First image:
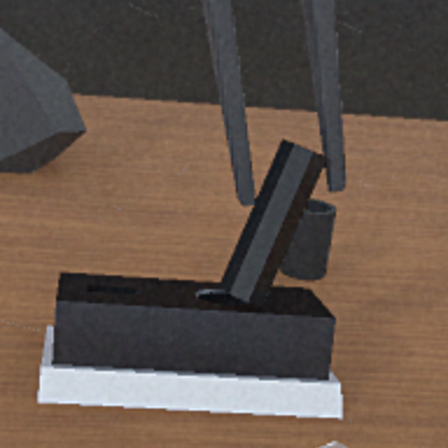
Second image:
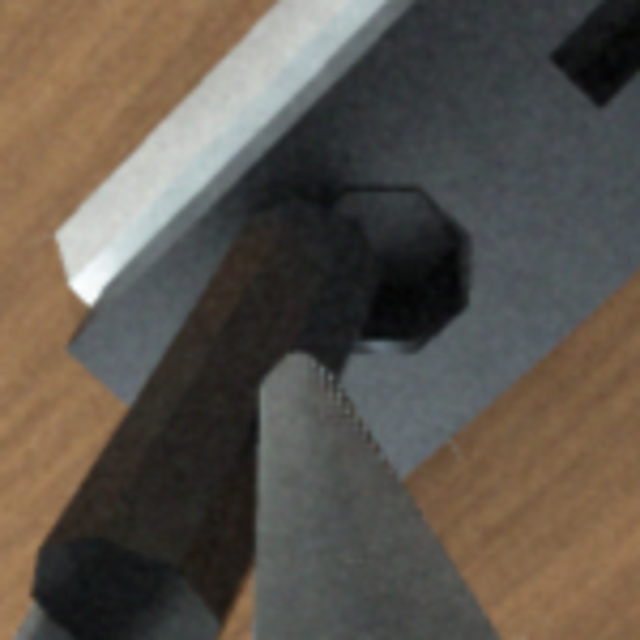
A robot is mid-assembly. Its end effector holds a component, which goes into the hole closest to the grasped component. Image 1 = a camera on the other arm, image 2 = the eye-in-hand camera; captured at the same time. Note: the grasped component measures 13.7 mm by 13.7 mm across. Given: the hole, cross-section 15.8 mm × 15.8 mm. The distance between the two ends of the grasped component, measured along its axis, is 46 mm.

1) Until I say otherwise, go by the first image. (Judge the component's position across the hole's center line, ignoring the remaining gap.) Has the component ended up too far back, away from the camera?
No

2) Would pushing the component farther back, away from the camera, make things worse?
No

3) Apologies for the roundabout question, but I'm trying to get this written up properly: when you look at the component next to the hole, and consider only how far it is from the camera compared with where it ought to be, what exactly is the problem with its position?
It's too close to the camera

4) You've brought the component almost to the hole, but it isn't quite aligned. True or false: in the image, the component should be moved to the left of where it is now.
True

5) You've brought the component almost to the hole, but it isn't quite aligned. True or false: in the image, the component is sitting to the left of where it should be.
False

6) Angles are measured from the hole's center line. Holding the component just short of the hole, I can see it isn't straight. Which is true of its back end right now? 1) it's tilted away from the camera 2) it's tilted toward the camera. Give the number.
1

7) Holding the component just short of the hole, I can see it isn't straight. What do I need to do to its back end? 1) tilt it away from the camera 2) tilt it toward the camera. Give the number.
2

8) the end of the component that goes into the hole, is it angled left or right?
left

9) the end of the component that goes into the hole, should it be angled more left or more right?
right
